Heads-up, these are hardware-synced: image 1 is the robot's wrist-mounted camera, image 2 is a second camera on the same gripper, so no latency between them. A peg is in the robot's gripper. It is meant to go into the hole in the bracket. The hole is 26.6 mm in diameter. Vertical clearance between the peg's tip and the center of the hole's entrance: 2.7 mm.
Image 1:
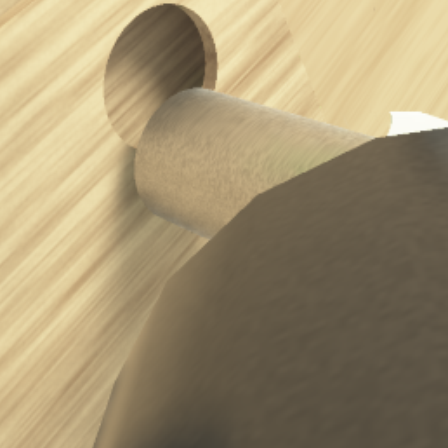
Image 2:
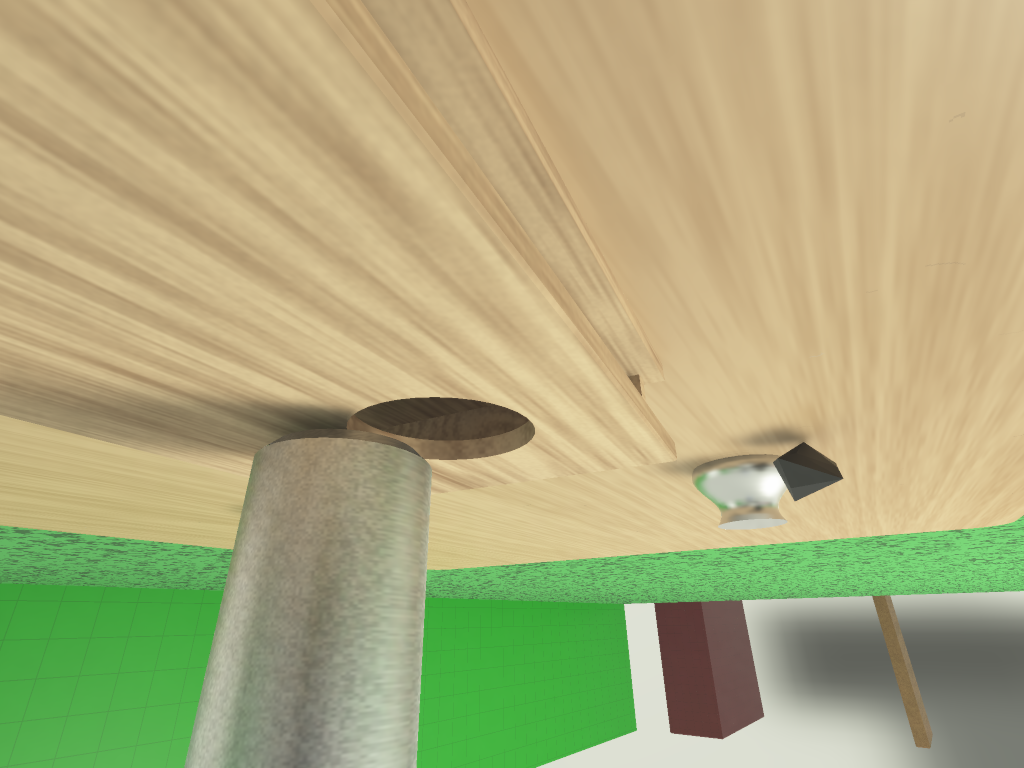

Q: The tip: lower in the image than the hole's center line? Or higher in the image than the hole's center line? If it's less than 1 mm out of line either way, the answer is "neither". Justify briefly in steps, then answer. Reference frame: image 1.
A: Tip at (182, 151), hole at (164, 77)
Gap along the axis ≈ 2.7 mm
Pushed straight in, it lands at (172, 148)
Its miss has a component of 65.3 px down in the image
Scale that way ≈ 5.62 px/mm
Offset = 65.3 / 5.62 = 11.6 mm
Final answer: Lower
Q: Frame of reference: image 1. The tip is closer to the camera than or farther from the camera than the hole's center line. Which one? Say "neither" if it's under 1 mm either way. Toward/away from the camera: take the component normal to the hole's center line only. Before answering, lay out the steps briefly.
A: Image 1: tip at (182, 151), hole at (164, 77)
Image 2: tip at (348, 455), hole at (442, 433)
Let g be the gap along the axis, d the offset away from image 1's camera, and s the offset downward in image 1
s ≈ 11.6 mm
In image 1 it looks 6.6 mm out along the axis: 0.68 g + 0.73 d - 0.04 s = 6.6
In image 2 it looks 3.5 mm out along the axis: 0.94 g + 0.31 d - 0.11 s = 3.5
Solving: g = 2.7 mm, d = 7.1 mm
Final answer: Farther
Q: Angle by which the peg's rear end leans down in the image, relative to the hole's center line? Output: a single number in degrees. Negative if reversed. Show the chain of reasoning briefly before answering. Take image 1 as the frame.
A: Tip at (182, 151)
20 mm back along its center line: (259, 180)
If it were straight, that would be at (263, 178)
The difference has a component of 2.4 px down in the image
At about 6.14 px/mm, that's 2.4 / 6.14 = 0.4 mm
Its rear end leans asin(0.4 / 20) = 1° that way, so its tip points up in the image
Final answer: +1
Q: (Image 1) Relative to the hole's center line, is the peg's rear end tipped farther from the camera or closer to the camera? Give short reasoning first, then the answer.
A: If it were straight, the peg would be seen about 45° from end-on
It's seen about 43° from end-on
Its rear end leans 45 - 43 = 2° closer to the camera, so its tip points farther from the camera
Final answer: Closer
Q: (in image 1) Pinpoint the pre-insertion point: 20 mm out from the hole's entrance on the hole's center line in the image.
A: (244, 98)
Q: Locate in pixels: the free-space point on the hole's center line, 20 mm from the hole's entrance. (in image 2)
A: (436, 583)
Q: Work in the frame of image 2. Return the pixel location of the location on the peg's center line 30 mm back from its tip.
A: (315, 702)
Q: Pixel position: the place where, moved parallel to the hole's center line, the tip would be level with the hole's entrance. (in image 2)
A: (350, 437)
